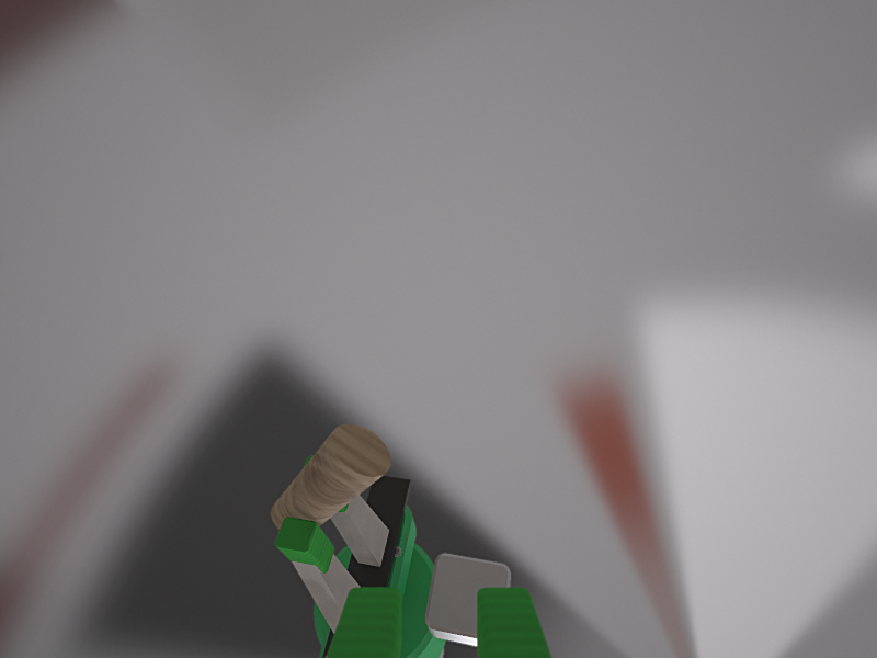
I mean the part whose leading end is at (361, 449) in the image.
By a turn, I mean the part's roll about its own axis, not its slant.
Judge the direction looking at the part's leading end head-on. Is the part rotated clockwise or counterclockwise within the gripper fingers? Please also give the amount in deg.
clockwise, 14°

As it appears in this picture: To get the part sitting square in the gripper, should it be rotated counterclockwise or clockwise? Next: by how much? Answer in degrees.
counterclockwise, 14°

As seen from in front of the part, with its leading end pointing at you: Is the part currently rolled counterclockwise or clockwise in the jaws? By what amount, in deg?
clockwise, 14°
